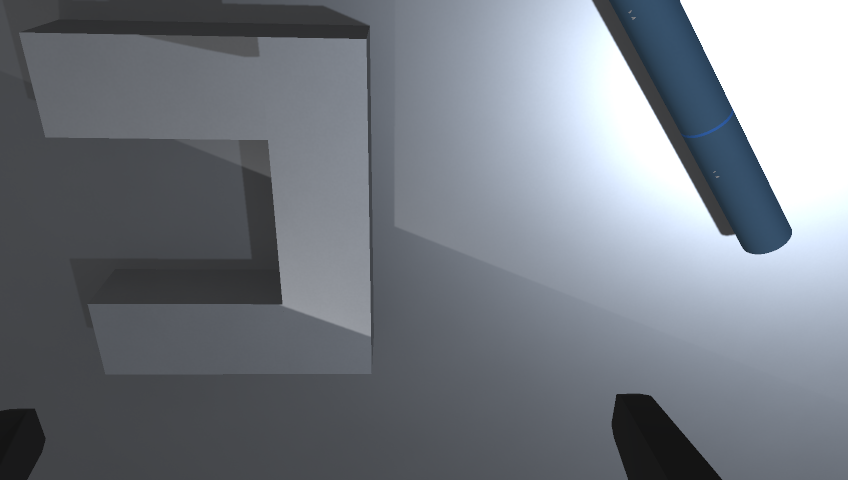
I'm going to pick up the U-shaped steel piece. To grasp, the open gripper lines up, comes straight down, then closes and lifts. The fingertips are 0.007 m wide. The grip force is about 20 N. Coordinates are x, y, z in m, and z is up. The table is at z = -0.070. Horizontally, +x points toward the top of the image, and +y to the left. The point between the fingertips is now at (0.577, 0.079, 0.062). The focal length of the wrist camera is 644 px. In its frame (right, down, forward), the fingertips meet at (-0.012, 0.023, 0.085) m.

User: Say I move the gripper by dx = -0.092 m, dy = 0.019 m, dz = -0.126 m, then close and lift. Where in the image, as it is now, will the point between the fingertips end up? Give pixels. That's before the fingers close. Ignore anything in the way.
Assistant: (328, 369)

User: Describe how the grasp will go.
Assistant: The fingers miss it, and close on air.

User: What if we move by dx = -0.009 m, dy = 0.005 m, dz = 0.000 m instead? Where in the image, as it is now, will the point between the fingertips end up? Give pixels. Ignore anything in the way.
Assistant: (302, 469)

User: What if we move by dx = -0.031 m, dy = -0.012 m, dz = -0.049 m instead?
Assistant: (414, 365)

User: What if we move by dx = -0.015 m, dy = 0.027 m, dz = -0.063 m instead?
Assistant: (240, 274)

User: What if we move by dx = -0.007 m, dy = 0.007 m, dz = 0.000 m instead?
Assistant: (279, 456)
